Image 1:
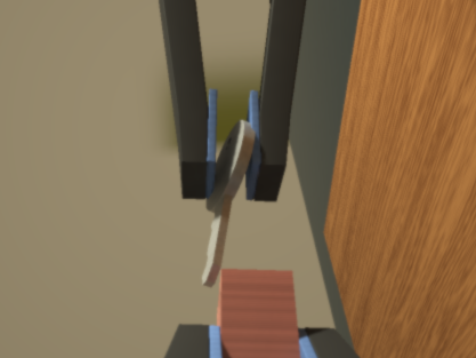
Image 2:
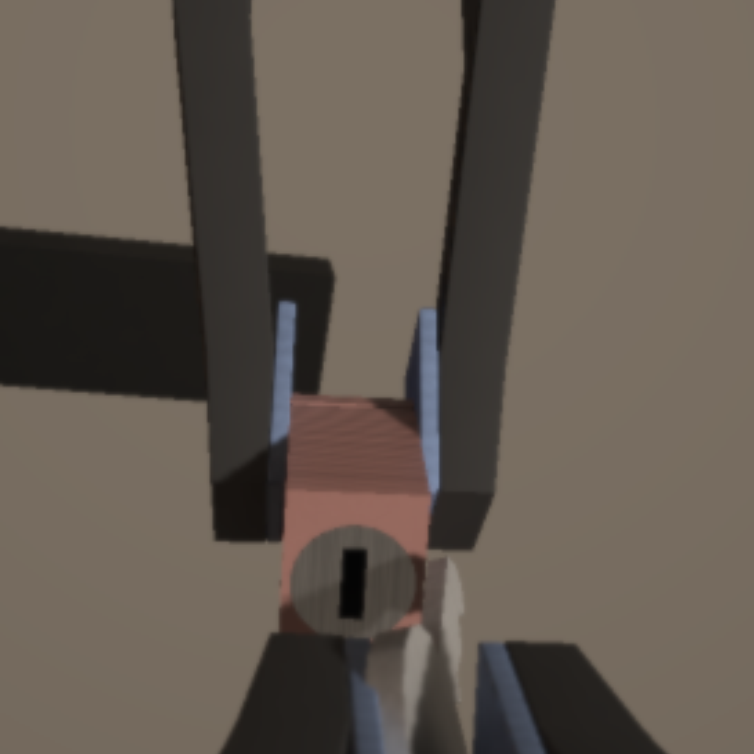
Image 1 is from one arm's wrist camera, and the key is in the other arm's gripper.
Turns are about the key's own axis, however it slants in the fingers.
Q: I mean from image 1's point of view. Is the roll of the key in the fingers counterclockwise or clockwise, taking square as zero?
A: clockwise

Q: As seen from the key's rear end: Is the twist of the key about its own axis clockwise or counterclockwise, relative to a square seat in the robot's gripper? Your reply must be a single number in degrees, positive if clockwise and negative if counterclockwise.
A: -19

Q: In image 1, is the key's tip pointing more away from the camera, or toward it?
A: toward

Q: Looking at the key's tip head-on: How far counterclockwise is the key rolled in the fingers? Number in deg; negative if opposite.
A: -19
